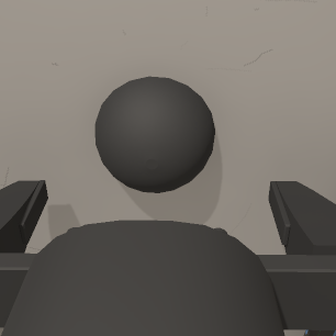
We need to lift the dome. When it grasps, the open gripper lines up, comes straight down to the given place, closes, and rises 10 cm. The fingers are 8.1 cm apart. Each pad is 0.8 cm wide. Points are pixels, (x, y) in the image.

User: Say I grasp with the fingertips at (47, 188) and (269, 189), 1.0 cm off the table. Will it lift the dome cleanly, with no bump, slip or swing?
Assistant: No
